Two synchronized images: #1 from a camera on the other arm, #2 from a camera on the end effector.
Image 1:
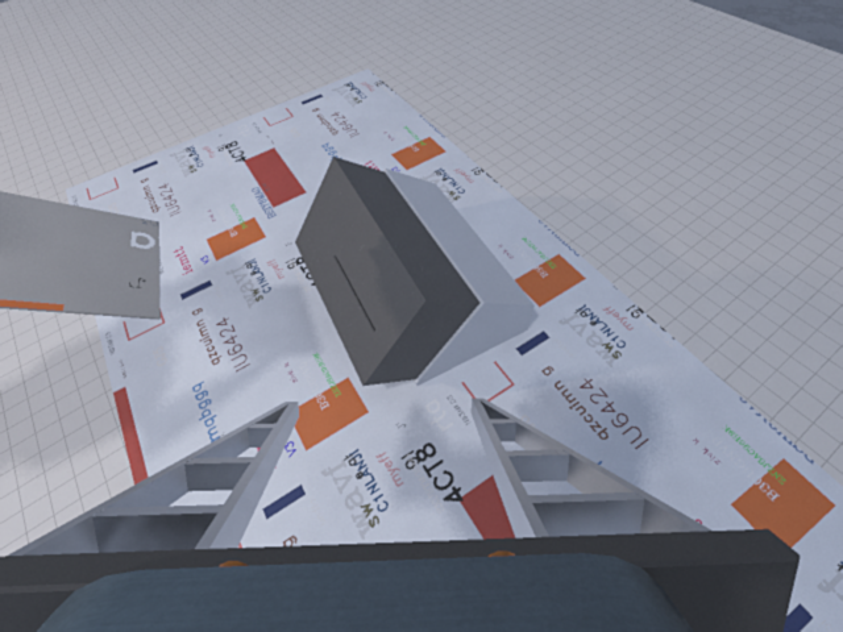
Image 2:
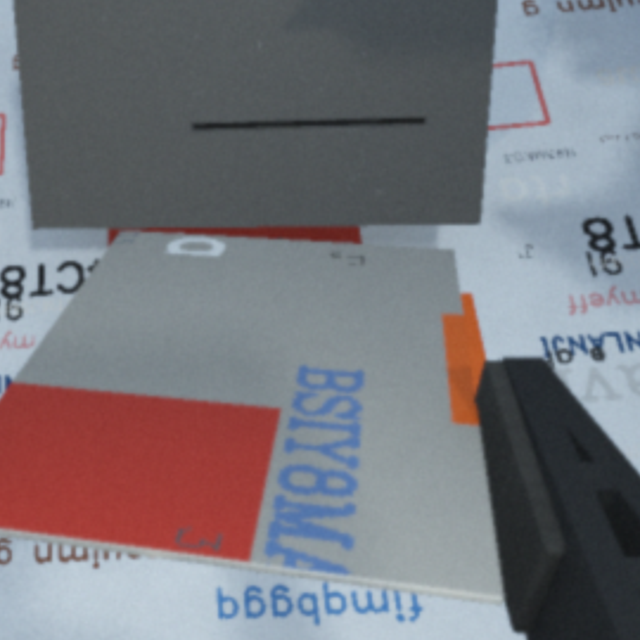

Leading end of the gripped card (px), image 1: (159, 266)
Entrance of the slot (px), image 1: (353, 291)
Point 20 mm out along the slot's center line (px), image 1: (318, 289)
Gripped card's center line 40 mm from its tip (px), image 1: (18, 246)
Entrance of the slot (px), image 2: (306, 124)
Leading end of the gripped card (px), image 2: (280, 241)
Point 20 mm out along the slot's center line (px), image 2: (310, 144)
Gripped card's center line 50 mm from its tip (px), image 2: (239, 379)
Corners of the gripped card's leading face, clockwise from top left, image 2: (129, 230), (444, 248), (444, 253), (129, 235)
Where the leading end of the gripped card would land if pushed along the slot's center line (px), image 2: (273, 124)
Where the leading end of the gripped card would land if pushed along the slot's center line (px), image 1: (347, 280)
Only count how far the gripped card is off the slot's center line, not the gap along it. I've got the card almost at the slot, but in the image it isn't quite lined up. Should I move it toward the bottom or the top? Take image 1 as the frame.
bottom
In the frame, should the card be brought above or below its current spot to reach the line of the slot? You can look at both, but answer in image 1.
Below
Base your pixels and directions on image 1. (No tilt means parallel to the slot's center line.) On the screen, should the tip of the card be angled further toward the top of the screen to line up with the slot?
Yes
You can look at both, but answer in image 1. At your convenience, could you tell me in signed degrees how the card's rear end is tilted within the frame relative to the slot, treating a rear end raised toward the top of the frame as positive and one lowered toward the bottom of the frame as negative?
+4°
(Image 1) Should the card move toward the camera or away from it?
toward
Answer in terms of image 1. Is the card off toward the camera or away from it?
away
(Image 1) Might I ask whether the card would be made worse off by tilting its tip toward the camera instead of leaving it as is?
Yes
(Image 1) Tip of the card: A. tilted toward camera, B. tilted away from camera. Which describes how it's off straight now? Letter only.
A
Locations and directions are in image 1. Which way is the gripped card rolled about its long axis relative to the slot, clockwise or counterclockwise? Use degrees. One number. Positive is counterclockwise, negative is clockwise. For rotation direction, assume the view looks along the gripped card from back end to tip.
-2
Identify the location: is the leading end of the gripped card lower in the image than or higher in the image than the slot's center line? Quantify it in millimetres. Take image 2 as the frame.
Lower, 0.4 mm
